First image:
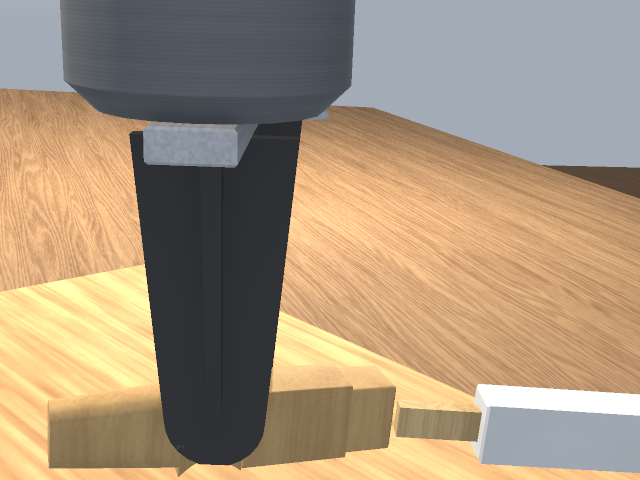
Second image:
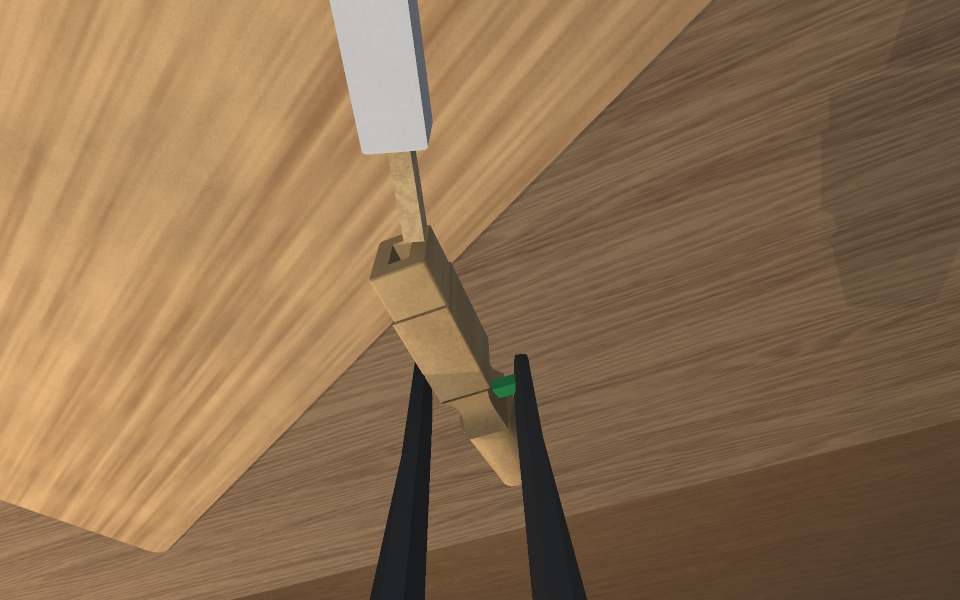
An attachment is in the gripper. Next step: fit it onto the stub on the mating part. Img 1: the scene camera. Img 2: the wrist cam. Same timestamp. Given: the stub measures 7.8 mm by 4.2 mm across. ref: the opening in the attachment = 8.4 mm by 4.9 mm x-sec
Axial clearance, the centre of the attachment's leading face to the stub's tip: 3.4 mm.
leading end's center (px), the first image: (381, 405)
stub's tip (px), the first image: (396, 418)
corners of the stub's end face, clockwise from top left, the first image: (397, 399), (400, 407), (396, 436), (393, 428)
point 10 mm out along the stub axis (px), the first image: (355, 415)
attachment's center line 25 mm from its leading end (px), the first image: (285, 414)
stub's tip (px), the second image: (415, 233)
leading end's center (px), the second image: (400, 250)
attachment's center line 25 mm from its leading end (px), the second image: (447, 335)
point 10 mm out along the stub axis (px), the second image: (422, 273)
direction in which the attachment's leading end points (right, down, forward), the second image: [-0.36, -0.76, -0.54]
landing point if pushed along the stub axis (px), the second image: (397, 236)
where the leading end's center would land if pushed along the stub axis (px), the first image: (395, 406)

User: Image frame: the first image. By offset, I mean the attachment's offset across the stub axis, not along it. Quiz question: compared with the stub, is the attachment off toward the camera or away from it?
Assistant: Away from it

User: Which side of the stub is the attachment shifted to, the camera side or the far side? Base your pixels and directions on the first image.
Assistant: The far side, 2.8 mm.

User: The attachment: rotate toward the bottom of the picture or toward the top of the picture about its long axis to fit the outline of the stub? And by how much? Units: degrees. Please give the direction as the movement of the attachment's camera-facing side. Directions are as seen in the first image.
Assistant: 0°

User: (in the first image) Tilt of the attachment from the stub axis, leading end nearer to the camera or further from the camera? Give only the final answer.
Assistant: further

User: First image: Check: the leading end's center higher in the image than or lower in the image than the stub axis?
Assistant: higher

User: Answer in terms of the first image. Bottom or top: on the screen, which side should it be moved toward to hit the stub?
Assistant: bottom

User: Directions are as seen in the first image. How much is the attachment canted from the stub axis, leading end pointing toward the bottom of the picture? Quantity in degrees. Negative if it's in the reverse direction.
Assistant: -8

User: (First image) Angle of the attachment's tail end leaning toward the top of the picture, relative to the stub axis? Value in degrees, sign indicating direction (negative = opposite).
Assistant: -8

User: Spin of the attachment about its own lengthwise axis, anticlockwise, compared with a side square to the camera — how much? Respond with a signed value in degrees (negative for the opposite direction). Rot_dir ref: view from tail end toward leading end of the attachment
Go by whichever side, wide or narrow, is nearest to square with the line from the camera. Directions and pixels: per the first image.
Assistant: -30

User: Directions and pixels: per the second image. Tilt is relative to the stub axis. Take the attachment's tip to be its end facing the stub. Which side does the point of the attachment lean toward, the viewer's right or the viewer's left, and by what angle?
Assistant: The viewer's left, 17°

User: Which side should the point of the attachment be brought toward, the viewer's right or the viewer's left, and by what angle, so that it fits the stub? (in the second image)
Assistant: The viewer's right, 17°
